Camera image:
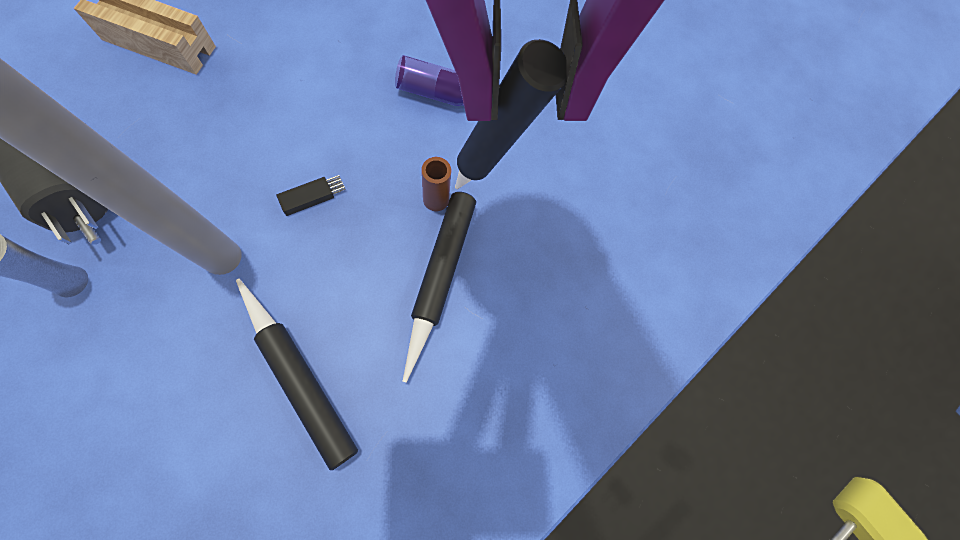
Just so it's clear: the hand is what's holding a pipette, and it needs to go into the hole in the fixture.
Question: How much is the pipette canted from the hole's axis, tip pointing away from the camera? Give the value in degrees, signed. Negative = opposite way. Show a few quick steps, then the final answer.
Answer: Tip at (457, 187)
50 mm back along its center line: (486, 145)
If it were straight, that would be at (463, 125)
The difference has a component of 16.1 px nearer to the camera
At about 2.32 px/mm, that's 16.1 / 2.32 = 6.9 mm
Its rear end leans asin(6.9 / 50) = 8° that way, so its tip points further from the camera
So: +8
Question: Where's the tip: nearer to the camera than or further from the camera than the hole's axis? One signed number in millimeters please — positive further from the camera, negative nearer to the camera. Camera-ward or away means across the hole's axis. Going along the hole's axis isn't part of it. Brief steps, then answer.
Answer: Tip at (457, 187), hole at (436, 169)
Gap along the axis ≈ 7.3 mm
Pushed straight in, it lands at (456, 194)
Its miss has a component of 22.6 px nearer to the camera
Scale that way ≈ 1.81 px/mm
Offset = 22.6 / 1.81 = 12.5 mm
So: -12.5
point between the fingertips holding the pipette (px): (526, 99)
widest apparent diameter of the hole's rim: 22 px
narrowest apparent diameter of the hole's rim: 19 px
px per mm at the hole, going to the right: 2.0
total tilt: 13°
